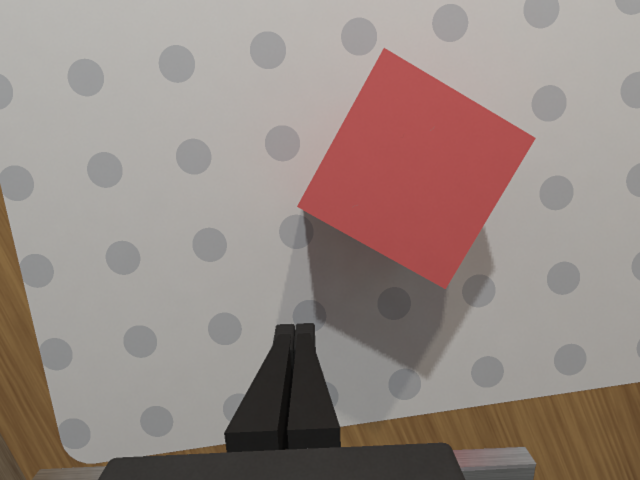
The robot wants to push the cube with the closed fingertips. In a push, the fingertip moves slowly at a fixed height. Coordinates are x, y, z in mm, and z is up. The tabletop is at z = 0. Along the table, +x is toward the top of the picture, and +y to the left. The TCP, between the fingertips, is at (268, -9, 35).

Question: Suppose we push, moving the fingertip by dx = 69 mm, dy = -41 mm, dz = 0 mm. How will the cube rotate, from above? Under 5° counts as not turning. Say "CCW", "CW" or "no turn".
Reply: no turn

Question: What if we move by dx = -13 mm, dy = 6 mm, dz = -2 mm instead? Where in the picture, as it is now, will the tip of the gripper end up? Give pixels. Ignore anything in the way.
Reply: (281, 368)
